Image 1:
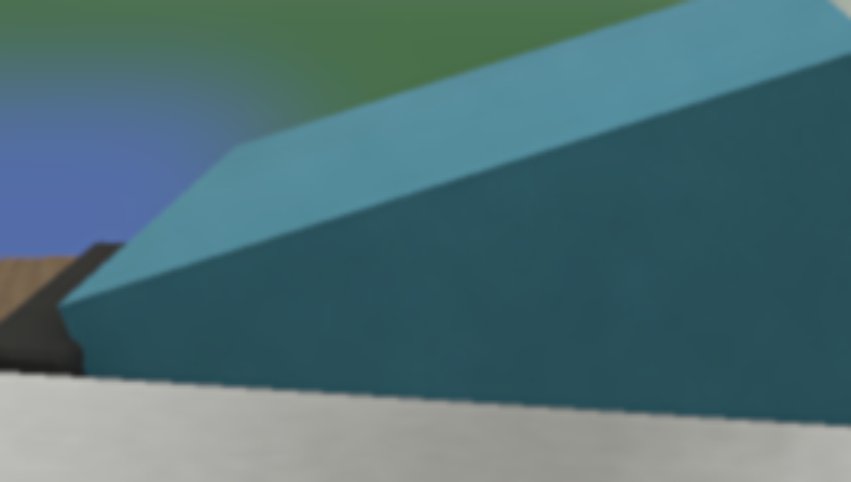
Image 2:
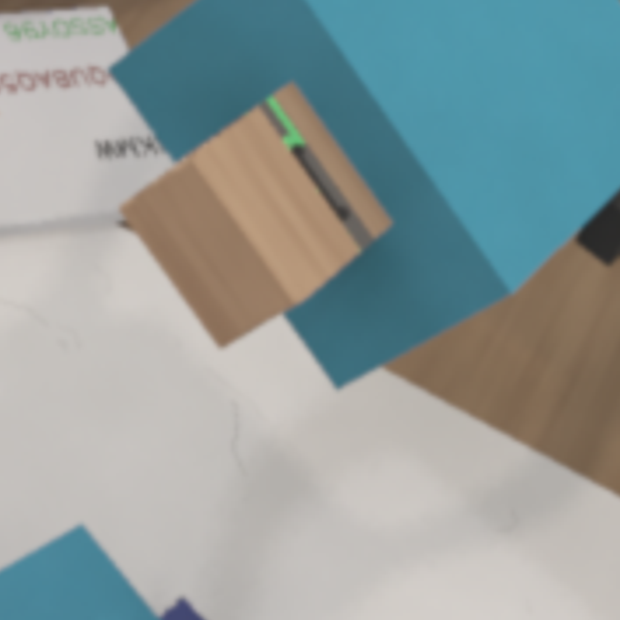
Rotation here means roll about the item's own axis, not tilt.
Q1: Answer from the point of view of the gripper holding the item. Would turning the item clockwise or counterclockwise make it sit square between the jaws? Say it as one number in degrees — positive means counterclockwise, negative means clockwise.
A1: -22

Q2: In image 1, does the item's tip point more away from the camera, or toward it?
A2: Away

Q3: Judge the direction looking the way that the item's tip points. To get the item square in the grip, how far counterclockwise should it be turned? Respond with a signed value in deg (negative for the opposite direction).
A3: -22
